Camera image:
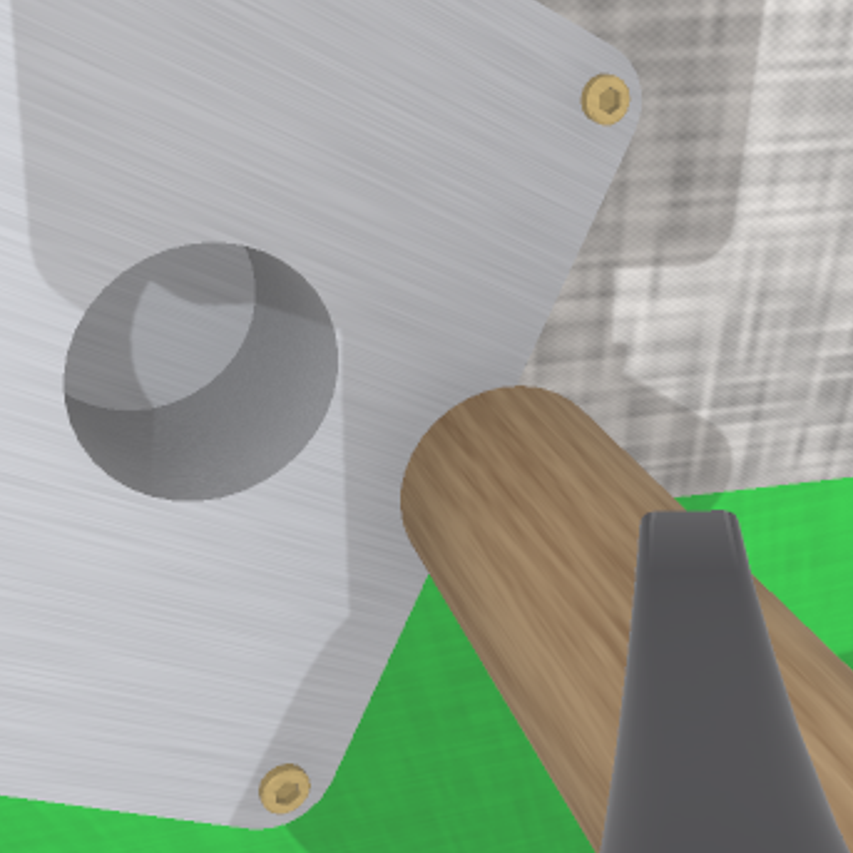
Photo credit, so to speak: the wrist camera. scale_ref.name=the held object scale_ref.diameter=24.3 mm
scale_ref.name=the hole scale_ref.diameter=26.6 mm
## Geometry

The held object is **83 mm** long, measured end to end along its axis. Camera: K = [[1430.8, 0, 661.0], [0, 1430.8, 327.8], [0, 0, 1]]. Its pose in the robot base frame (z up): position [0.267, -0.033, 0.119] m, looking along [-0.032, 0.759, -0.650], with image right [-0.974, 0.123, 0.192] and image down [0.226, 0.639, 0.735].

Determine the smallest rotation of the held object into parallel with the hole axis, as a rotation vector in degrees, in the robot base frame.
[-1, -7, -4]
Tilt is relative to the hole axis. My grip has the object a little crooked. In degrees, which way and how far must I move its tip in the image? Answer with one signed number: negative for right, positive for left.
8°
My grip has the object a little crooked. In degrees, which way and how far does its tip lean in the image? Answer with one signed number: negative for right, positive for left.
-8°
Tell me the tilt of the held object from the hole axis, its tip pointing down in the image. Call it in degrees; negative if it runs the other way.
0
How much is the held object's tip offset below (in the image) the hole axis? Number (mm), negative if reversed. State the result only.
19
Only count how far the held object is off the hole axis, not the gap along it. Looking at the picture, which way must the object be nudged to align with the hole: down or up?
Up
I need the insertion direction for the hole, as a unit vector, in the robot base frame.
[0.42, 0.38, -0.82]
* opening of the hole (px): (207, 374)
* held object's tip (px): (506, 487)
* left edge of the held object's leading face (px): (400, 506)
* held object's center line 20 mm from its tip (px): (569, 566)
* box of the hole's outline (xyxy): [63, 242, 338, 500]
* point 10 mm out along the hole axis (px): (237, 406)
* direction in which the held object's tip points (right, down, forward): [-0.41, -0.30, 0.86]
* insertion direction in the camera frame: [-0.53, -0.27, 0.81]
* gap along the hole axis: 2 mm
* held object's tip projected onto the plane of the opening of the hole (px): (500, 482)
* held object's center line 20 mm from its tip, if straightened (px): (594, 559)
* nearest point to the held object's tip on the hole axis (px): (212, 379)
